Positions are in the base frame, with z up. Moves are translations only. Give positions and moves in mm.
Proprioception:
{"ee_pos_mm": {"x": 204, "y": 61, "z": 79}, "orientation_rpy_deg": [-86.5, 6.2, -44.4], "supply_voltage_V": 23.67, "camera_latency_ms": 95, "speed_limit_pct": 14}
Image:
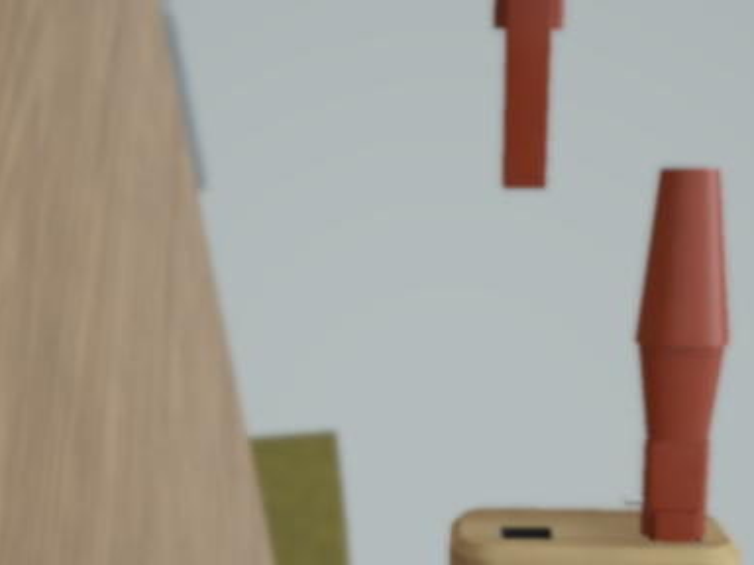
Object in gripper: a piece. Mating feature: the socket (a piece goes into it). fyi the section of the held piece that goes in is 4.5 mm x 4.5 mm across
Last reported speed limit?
14%

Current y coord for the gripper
61

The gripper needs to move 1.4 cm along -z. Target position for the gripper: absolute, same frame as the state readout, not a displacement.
{"x": 204, "y": 61, "z": 65}
